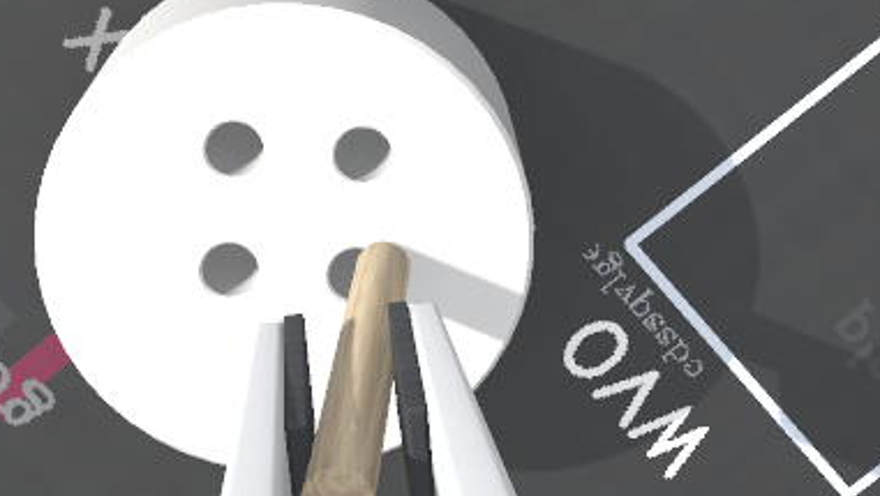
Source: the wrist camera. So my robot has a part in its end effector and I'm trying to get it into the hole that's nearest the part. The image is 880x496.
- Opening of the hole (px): [357, 276]
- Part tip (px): [383, 266]
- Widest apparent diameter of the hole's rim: 56 px
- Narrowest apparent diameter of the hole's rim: 52 px
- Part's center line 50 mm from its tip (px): [343, 472]
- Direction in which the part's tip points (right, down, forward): [0.04, -0.18, 0.98]
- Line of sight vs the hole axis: 24°
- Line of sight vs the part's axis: 24°
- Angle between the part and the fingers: 8°
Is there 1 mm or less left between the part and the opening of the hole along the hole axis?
Yes
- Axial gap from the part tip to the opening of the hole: 0.0004 m
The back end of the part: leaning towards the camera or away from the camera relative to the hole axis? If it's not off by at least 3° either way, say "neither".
neither
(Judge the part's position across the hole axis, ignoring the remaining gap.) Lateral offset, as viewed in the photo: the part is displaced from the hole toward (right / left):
Right
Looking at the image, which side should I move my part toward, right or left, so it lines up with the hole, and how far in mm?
Left, 3.4 mm
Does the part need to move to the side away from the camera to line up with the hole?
Yes
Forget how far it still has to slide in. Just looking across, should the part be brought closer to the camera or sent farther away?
farther away
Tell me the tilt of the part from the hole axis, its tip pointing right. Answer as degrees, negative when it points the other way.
4
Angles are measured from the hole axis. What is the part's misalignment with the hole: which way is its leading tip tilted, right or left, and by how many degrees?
Right, 4 degrees
